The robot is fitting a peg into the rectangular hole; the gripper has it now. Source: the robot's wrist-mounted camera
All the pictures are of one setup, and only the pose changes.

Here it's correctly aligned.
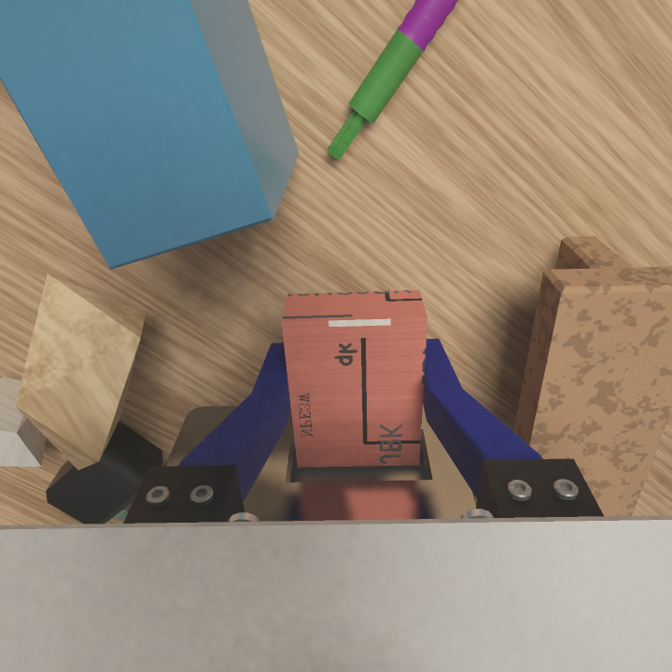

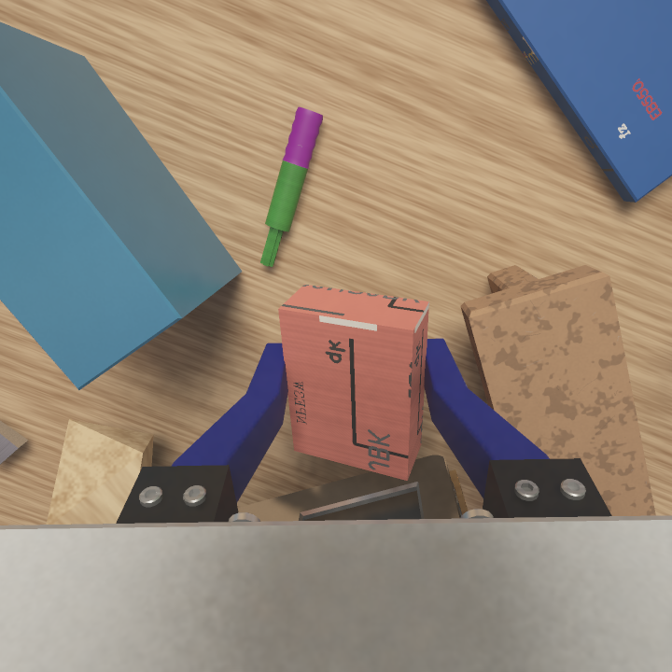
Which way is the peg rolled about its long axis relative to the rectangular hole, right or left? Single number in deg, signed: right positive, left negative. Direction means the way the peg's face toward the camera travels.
-21
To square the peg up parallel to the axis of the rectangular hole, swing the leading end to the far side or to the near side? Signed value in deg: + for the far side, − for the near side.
-17
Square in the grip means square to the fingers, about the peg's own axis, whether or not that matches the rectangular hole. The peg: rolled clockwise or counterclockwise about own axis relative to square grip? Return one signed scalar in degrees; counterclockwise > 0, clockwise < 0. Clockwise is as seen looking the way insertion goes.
-21
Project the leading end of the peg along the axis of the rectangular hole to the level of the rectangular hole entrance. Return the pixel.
[382, 512]
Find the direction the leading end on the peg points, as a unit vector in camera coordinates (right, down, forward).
[0.04, 0.86, 0.51]
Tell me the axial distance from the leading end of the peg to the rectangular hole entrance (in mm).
23.9

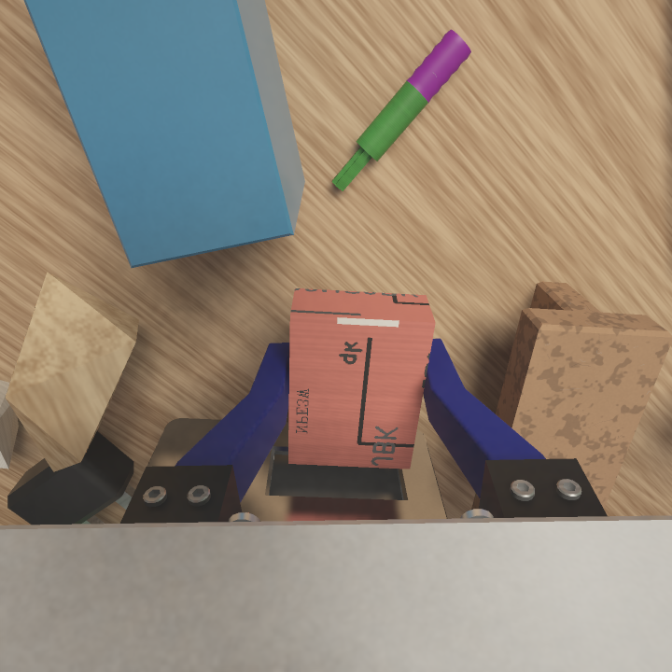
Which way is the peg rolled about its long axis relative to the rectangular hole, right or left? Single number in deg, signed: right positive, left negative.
-1
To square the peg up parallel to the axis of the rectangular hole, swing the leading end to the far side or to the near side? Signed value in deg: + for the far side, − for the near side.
-4
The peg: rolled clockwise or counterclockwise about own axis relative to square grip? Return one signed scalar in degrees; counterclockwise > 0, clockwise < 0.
1
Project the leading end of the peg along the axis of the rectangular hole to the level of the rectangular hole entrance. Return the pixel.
[346, 475]
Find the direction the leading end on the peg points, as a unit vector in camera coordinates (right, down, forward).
[-0.06, 0.86, 0.50]
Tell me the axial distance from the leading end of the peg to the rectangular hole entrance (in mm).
10.6

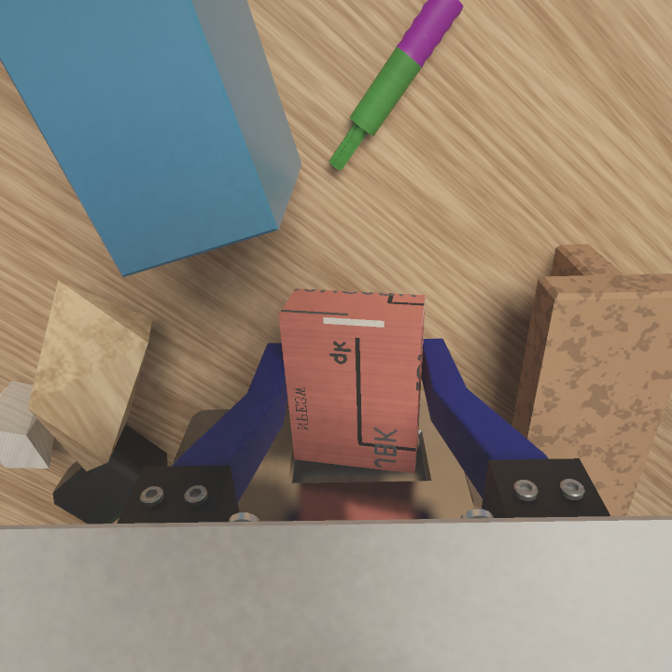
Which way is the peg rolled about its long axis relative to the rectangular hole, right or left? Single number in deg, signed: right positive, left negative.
-11
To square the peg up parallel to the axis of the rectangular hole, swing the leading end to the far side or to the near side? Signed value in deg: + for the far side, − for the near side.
0
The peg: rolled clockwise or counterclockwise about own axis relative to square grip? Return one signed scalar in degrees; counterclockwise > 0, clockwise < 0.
-11
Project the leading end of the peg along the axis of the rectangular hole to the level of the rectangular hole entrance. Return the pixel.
[358, 462]
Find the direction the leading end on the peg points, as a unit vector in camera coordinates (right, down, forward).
[0.04, 0.87, 0.50]
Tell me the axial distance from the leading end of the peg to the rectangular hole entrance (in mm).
5.8

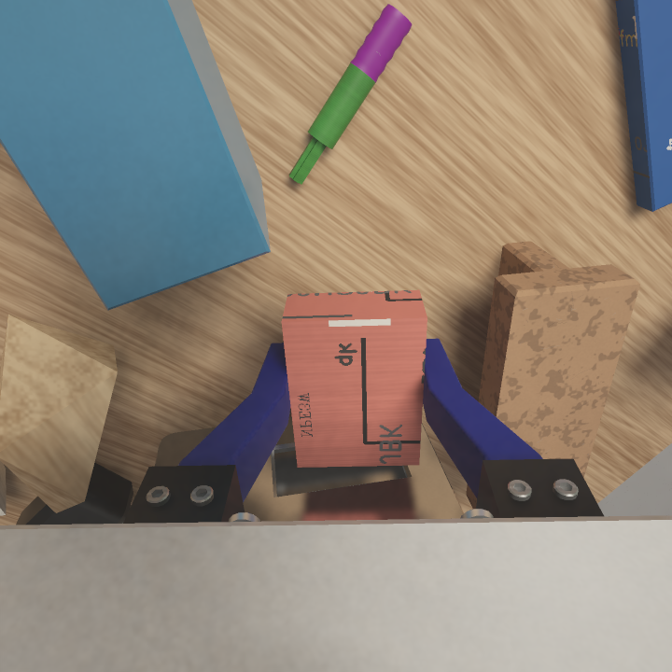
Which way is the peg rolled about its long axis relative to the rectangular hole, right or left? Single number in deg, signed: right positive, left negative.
-10
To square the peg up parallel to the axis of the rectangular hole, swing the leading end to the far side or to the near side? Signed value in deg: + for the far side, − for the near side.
0
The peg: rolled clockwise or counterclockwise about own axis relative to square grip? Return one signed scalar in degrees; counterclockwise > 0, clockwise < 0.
0
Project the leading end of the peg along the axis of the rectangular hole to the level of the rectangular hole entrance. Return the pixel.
[358, 470]
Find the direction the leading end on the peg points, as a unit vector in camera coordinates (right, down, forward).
[0.04, 0.86, 0.51]
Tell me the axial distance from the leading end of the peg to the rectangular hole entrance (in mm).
9.2

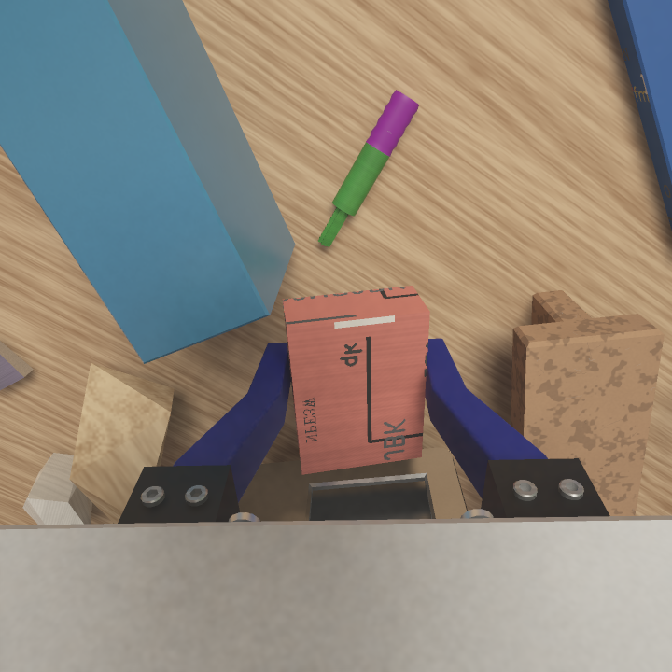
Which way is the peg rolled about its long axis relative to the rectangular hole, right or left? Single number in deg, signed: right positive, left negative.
10
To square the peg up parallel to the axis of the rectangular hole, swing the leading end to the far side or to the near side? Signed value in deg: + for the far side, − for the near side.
-5
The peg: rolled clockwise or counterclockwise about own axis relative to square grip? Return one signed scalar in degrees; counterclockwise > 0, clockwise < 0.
10
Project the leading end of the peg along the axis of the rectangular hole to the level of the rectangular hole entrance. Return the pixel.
[367, 516]
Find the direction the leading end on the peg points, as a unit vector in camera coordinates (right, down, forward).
[0.04, 0.86, 0.51]
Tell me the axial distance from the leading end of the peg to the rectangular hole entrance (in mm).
27.5

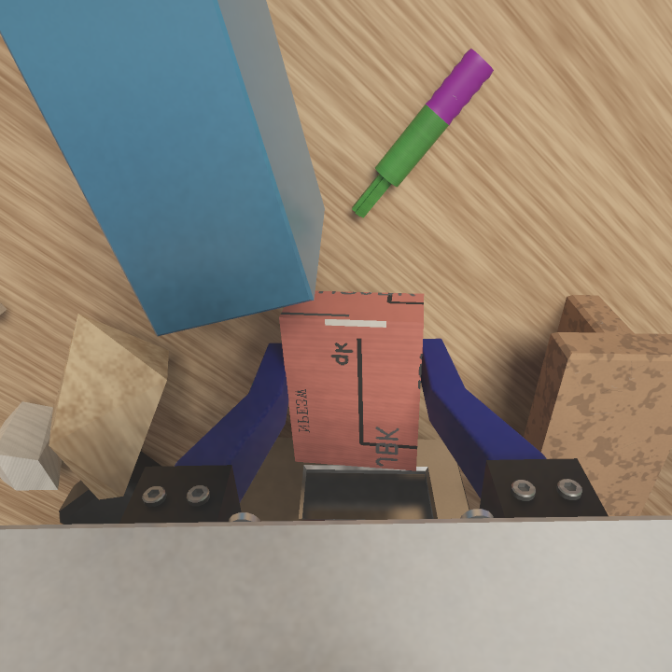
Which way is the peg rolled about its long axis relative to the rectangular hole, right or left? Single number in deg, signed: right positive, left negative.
-8
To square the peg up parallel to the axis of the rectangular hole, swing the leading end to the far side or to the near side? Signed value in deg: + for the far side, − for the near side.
0
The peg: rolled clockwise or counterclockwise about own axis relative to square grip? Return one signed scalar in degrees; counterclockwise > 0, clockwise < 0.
-8
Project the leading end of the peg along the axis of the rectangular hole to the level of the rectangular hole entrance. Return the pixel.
[356, 490]
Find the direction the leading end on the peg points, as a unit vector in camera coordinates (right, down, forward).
[0.04, 0.86, 0.51]
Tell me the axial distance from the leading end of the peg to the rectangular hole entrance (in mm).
18.4

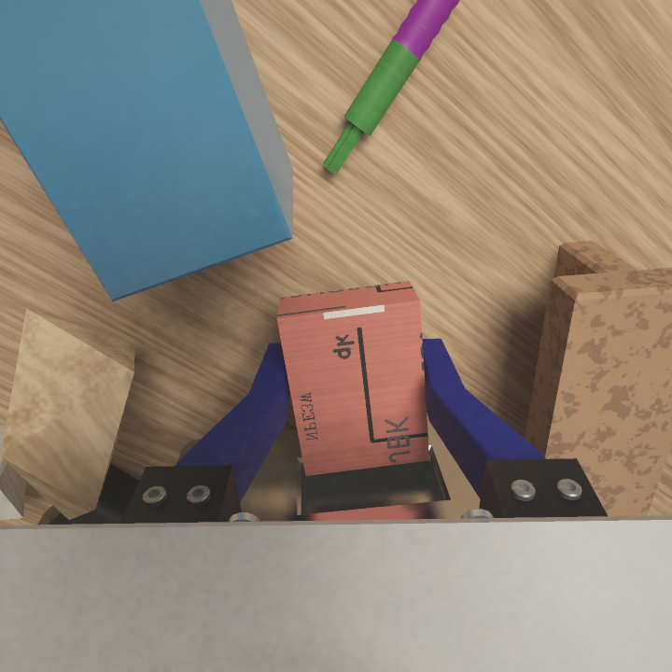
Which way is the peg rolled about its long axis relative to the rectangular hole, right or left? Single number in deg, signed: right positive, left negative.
-1
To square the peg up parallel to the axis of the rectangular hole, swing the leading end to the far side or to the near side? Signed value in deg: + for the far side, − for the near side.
5
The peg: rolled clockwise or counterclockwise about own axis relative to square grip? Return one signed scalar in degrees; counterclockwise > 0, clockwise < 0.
4
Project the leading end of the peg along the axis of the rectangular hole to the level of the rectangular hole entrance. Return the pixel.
[365, 464]
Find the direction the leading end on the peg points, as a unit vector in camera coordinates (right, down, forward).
[0.12, 0.91, 0.41]
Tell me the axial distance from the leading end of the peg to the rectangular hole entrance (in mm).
5.0
